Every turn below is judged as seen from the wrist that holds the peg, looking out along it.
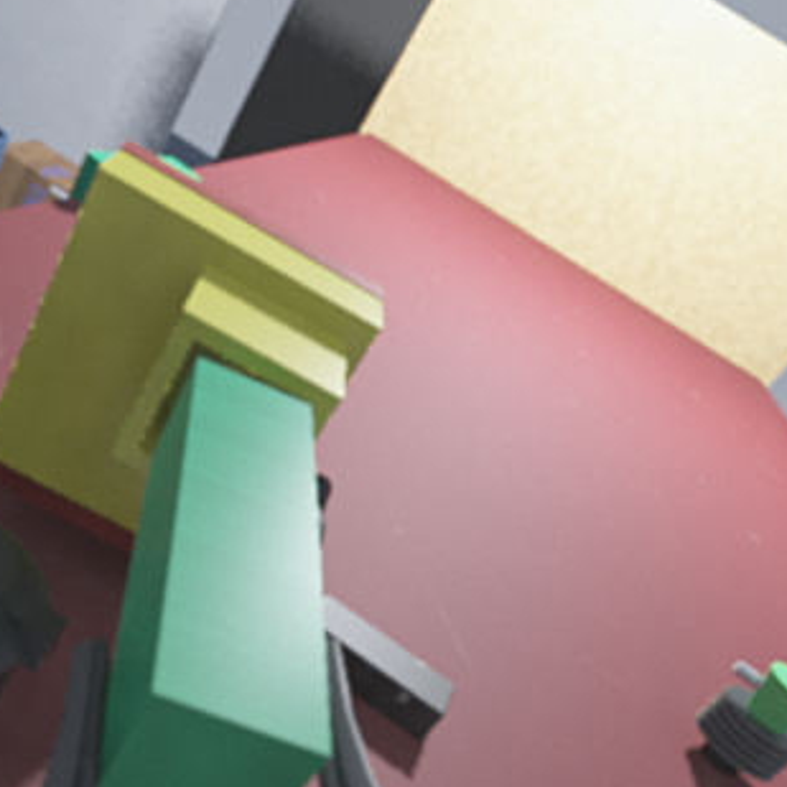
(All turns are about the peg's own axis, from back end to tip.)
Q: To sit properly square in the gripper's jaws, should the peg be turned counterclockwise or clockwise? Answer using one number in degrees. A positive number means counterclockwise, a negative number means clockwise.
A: 25
